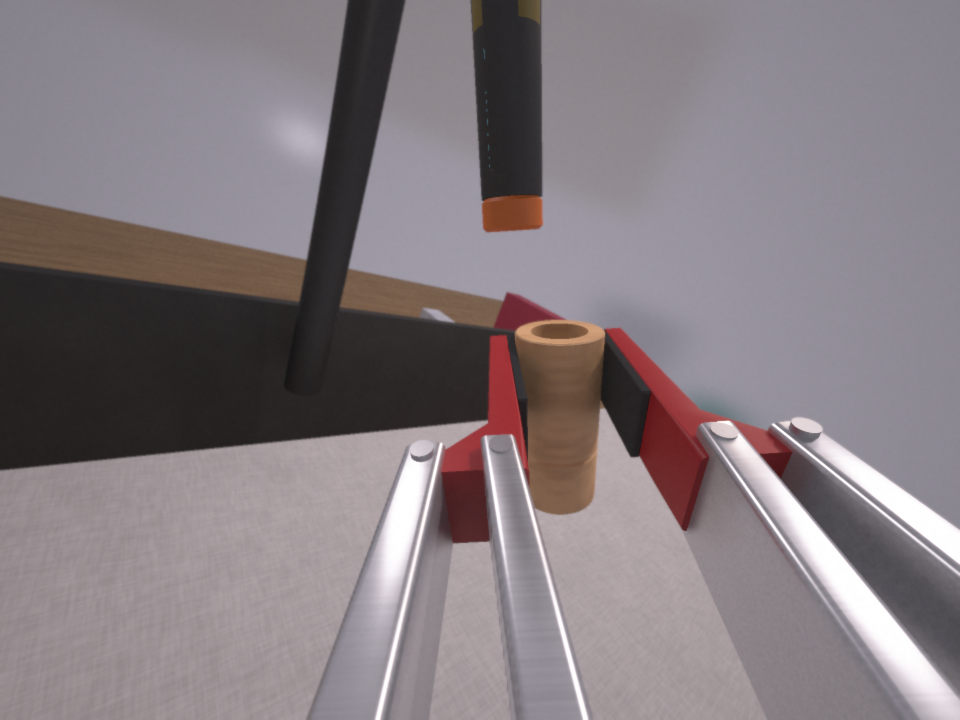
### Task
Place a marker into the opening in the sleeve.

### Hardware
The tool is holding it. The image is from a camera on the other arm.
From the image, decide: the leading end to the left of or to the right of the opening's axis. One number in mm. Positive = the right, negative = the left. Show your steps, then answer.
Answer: Leading end at [512, 230], opening at [559, 330]
Gap along the axis ≈ 29.8 mm
Pushed straight in, it lands at [515, 330]
Its miss has a component of 44.0 px to the left
Scale that way ≈ 3.25 px/mm
Offset = 44.0 / 3.25 = 13.5 mm
Answer: -13.5
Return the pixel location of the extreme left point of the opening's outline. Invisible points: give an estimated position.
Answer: [530, 331]
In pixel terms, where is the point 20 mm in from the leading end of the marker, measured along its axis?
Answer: [510, 152]
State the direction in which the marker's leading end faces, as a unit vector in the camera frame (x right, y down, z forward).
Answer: [0.06, 0.95, 0.32]
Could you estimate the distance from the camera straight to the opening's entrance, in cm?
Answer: 11.6 cm
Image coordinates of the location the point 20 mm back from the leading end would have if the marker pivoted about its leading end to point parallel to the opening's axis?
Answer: [510, 151]
